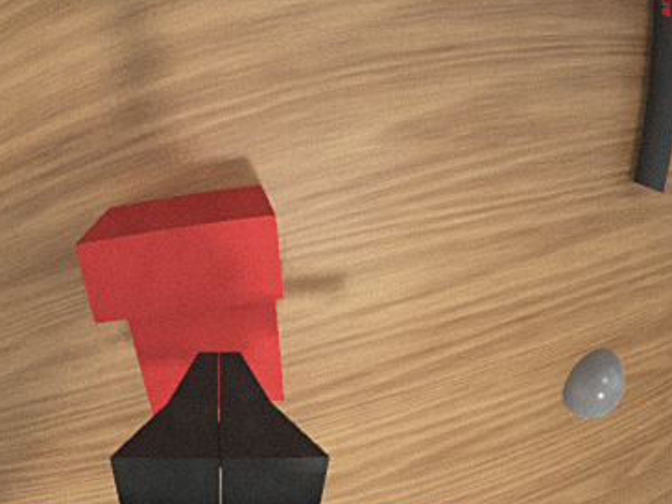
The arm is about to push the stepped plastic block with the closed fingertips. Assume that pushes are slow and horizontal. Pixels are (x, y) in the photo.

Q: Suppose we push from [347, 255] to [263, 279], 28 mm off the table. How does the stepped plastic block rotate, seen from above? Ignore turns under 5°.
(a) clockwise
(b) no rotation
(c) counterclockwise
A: b
